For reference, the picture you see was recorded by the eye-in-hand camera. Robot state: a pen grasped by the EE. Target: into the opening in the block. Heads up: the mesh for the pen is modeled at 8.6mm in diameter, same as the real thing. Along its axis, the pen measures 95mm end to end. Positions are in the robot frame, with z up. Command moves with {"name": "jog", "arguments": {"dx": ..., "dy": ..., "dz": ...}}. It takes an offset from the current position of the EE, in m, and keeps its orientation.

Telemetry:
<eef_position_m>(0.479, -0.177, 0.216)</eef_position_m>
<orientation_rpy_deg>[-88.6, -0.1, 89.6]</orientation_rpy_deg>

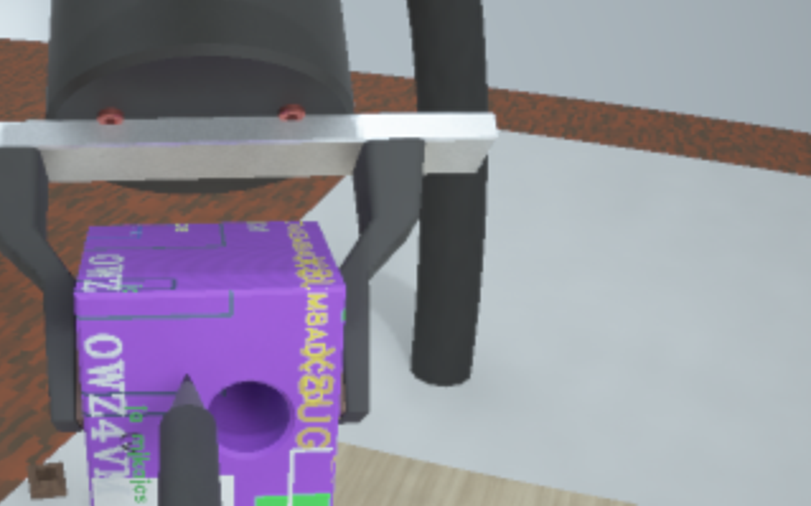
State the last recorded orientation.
[-88.6, -0.1, 89.6]
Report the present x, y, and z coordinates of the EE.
(0.479, -0.177, 0.216)
